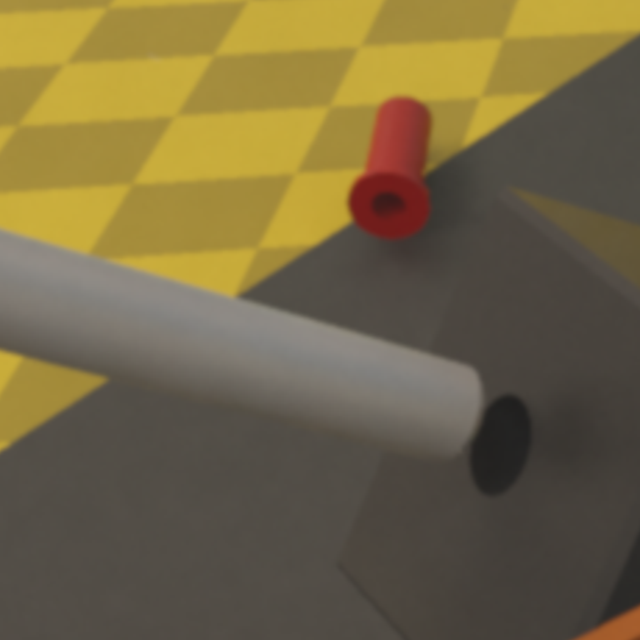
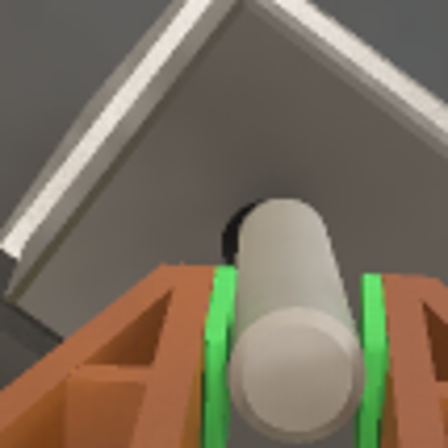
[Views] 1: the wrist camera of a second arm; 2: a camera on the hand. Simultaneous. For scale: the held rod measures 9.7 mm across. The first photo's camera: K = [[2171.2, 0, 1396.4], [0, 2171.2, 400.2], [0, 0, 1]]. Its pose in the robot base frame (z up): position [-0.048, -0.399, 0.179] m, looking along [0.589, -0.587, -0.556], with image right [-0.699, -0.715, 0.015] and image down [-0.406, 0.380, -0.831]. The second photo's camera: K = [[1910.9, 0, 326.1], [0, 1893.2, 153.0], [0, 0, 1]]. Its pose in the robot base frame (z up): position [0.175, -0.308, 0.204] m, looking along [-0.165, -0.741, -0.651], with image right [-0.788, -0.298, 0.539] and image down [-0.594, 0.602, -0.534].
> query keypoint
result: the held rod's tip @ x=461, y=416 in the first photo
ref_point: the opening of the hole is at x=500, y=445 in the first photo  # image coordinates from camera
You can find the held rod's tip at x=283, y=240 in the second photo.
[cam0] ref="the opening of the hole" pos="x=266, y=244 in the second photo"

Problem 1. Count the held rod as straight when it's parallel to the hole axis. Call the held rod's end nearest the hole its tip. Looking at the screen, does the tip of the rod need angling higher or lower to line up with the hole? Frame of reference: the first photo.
Higher
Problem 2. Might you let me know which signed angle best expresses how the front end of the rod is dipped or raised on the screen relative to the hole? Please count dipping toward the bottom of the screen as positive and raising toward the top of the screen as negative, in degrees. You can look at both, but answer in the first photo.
+4°
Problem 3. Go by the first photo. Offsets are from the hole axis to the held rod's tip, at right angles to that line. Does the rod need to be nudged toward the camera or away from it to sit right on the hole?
Away from it
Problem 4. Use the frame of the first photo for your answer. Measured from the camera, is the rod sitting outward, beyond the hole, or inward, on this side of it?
Inward
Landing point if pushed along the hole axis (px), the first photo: x=510, y=426
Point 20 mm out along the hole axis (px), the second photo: x=276, y=286
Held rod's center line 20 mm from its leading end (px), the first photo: x=255, y=360
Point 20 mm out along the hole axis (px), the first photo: x=304, y=408
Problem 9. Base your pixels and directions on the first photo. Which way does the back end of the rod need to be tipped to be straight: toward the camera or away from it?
The back end needs to be tipped toward the camera.
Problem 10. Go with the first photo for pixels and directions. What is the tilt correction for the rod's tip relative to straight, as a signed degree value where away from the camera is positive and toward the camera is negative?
+4°
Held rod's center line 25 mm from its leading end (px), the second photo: x=286, y=273
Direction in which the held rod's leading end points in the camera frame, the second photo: [-0.04, -0.08, 1.00]
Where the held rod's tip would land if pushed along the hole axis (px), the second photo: x=280, y=231
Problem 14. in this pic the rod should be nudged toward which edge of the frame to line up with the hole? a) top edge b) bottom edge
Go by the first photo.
b
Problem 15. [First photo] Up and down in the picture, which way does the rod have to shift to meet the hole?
Down
